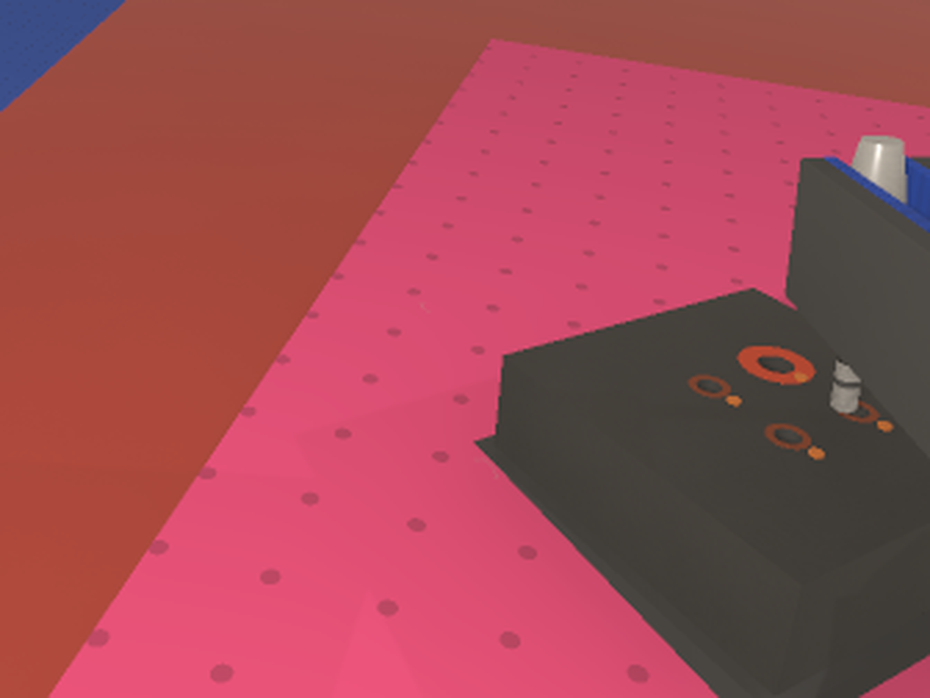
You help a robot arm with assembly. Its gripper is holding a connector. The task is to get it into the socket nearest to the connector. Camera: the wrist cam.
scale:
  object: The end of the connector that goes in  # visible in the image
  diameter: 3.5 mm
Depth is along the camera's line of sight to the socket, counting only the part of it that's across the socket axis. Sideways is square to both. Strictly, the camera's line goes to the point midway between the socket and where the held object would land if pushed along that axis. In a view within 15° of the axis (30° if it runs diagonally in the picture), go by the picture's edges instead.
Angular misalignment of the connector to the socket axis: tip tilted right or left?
Right

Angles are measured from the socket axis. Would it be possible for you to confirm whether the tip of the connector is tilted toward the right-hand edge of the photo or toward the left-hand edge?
It is tilted toward the right-hand edge.

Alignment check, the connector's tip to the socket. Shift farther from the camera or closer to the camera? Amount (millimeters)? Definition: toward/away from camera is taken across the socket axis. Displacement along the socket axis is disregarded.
Farther, 3 mm

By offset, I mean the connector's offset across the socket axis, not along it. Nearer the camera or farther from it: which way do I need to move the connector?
Farther from it.

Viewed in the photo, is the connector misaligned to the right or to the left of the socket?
Left

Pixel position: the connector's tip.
(843, 409)

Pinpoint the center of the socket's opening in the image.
(855, 410)

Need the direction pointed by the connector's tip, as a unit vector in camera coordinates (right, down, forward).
[0.01, 0.95, 0.32]

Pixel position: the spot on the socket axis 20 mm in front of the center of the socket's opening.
(886, 287)

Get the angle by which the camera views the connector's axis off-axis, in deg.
62.5 deg

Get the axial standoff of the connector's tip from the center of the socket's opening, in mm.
1 mm

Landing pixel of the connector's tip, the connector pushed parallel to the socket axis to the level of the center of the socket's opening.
(841, 417)

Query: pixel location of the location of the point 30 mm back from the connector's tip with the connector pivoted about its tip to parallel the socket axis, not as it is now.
(889, 216)
